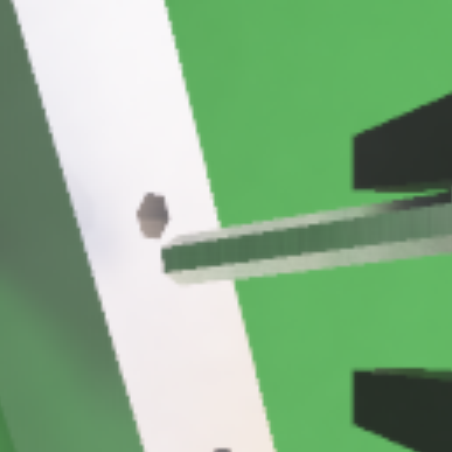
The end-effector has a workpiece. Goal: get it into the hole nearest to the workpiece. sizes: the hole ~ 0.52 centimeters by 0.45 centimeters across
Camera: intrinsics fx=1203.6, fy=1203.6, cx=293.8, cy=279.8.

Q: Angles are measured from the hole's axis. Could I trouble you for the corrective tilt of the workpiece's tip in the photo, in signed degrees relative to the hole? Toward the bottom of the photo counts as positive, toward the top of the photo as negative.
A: -7.7°
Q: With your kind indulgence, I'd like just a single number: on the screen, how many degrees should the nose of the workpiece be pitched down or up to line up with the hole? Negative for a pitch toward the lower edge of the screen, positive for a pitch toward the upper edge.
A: +7.7°
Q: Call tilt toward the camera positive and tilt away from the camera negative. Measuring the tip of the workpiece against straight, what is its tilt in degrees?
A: -6.8°
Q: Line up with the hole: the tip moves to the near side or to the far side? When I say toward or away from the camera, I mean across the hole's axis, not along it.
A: Far side
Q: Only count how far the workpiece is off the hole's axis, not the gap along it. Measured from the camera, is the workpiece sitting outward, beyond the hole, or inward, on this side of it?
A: Inward
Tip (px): (176, 261)
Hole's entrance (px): (153, 216)
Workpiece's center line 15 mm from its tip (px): (297, 243)
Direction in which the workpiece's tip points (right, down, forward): [-0.75, 0.09, 0.66]
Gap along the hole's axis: 8.0 mm
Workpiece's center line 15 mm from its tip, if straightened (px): (310, 267)
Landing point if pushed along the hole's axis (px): (113, 257)
